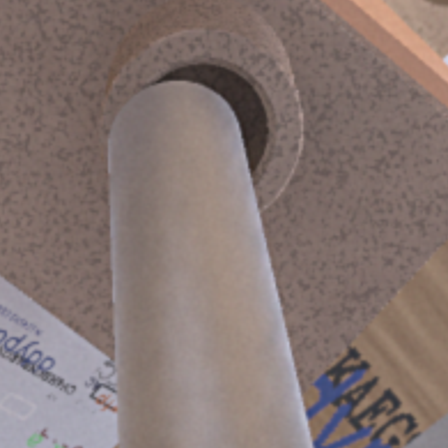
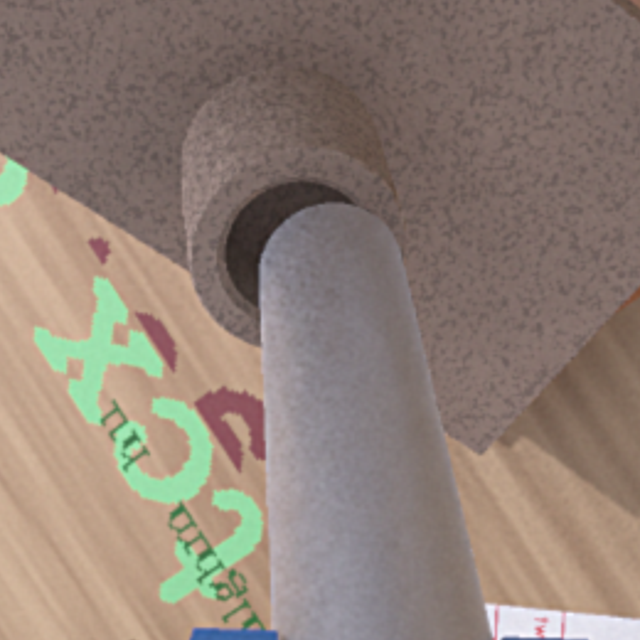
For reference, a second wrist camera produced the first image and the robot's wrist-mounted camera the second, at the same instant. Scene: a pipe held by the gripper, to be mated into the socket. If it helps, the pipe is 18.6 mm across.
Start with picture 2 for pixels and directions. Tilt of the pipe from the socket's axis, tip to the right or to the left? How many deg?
Right, 2 degrees
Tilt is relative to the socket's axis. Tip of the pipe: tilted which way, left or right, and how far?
2° to the right
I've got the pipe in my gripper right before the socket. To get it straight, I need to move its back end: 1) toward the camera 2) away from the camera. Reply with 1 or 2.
2
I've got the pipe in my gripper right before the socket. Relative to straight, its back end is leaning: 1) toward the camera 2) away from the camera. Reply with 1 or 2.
1
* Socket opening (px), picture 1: (200, 135)
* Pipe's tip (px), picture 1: (174, 146)
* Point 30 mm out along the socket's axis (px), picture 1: (202, 192)
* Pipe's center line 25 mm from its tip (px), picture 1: (183, 218)
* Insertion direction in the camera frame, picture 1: [0.09, -0.47, 0.88]
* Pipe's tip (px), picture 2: (330, 274)
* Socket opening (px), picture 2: (298, 255)
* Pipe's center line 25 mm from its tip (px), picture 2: (341, 349)
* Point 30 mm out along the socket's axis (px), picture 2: (320, 367)
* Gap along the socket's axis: 6 mm
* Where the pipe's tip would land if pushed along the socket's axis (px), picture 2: (325, 252)
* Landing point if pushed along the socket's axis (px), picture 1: (174, 135)
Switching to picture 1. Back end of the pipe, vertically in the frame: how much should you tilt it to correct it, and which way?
6°, up
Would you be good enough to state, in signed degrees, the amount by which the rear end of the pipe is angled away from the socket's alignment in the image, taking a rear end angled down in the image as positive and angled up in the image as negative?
+6°
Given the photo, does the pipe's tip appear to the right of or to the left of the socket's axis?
Left
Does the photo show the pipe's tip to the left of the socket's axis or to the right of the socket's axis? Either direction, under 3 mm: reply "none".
Left
